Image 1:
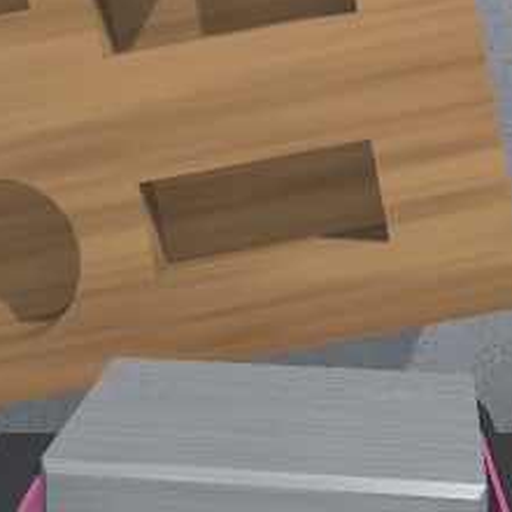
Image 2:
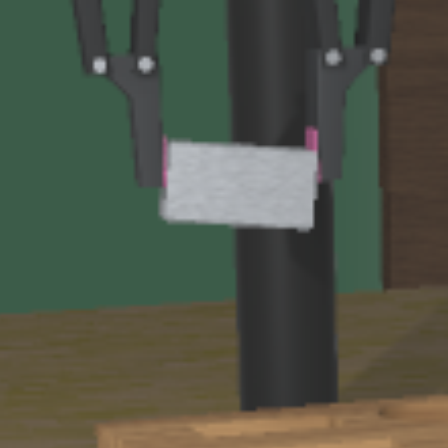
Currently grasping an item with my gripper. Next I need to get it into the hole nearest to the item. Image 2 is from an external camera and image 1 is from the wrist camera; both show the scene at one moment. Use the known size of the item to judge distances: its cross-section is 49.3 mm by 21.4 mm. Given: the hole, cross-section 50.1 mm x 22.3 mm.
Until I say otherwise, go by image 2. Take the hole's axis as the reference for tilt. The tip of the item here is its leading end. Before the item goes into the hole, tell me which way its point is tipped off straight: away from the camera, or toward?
Toward

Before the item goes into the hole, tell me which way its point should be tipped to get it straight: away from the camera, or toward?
Away

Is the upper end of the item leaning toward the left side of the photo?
No

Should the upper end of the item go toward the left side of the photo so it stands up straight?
Yes

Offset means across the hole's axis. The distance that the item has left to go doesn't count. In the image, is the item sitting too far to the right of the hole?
No

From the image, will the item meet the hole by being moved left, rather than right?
No

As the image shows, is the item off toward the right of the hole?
No

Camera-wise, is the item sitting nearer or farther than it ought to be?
farther
